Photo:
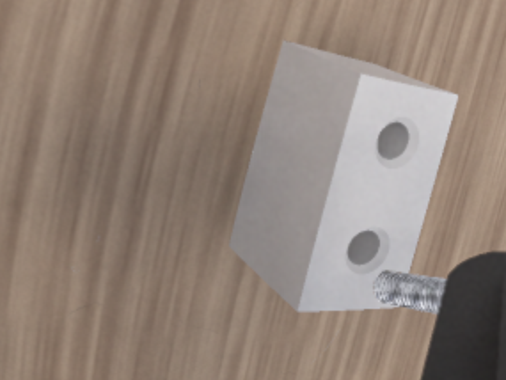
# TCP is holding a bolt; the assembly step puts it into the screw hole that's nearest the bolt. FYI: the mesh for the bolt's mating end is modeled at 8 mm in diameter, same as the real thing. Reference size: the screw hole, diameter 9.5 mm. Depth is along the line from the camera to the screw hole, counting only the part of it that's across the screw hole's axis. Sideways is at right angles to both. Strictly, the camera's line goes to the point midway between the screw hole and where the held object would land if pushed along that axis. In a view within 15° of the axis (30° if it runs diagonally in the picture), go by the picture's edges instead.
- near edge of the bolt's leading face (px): (374, 279)
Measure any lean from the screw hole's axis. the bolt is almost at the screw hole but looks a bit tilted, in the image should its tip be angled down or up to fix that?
its tip should be angled up.
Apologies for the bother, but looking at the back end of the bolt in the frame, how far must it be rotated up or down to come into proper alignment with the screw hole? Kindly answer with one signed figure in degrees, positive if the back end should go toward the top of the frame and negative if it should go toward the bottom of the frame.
-17°
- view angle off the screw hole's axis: 45°
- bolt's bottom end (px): (385, 286)
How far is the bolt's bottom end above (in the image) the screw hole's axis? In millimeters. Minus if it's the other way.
-4.6
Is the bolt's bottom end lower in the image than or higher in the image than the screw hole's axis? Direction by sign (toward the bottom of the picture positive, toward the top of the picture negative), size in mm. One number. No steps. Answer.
4.6
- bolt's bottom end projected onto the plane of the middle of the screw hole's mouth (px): (352, 262)
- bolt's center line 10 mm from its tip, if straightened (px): (415, 306)
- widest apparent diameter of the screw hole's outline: 38 px
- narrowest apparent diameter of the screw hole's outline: 28 px
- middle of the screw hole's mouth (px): (368, 250)
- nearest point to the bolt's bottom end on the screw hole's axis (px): (401, 273)
